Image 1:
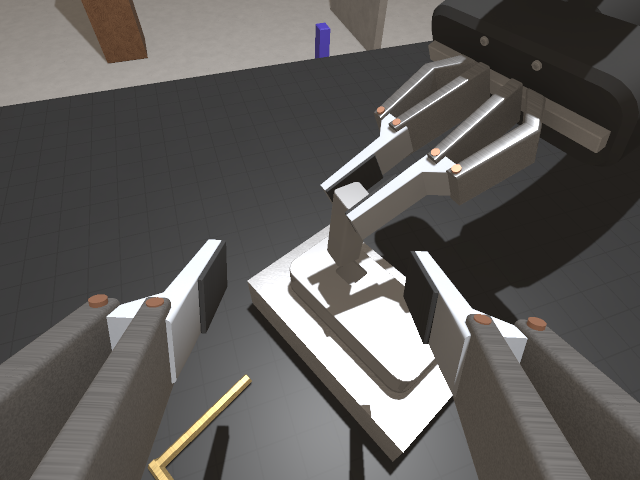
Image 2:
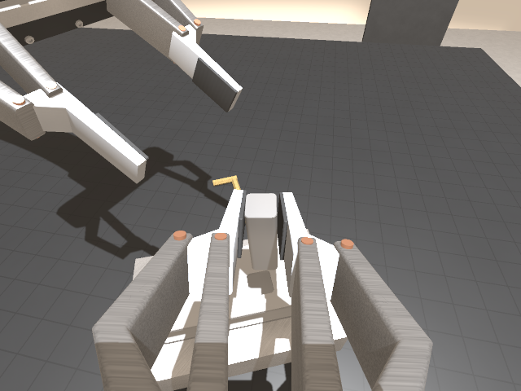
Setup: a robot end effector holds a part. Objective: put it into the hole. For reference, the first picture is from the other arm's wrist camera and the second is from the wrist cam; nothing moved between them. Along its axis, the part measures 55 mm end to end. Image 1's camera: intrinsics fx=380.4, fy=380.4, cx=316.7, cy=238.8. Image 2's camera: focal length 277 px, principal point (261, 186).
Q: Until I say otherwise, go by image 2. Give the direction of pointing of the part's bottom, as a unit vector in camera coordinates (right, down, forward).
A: [0.05, 0.70, 0.72]

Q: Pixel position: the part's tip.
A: (264, 258)

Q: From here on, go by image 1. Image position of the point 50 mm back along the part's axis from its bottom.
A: (352, 201)

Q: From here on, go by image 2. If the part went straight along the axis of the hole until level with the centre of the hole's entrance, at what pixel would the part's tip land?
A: (264, 274)

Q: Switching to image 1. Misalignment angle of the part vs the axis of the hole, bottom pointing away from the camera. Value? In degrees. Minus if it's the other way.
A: 1

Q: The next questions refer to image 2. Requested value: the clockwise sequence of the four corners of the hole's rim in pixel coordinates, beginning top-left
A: (246, 274), (269, 269), (274, 292), (250, 297)

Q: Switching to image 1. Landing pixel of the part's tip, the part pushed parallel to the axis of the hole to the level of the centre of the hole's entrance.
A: (340, 272)

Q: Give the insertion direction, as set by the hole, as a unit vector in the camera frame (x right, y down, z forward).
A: [-0.02, 0.62, 0.79]

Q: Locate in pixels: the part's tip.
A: (343, 253)

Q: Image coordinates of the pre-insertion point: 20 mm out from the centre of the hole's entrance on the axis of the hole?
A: (354, 255)

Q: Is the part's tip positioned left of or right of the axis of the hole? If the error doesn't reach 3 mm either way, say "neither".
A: Left

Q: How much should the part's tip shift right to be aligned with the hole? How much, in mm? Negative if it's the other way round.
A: 7.3

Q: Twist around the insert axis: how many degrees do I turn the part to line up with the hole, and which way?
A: 13°, counterclockwise

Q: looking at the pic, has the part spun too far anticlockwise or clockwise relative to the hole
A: clockwise

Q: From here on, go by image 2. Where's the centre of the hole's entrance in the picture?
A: (260, 283)

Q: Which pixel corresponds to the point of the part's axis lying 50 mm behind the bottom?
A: (261, 211)

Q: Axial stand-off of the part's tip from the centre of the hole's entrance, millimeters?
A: 22.0 mm

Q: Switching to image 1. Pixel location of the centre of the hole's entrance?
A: (351, 271)

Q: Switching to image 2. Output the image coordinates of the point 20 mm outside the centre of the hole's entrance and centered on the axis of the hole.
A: (259, 269)

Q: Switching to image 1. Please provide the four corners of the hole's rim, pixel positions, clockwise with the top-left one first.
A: (334, 270), (351, 257), (368, 272), (351, 286)

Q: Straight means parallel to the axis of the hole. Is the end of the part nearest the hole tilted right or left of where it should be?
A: left

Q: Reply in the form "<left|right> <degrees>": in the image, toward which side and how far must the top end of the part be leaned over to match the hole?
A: left 2
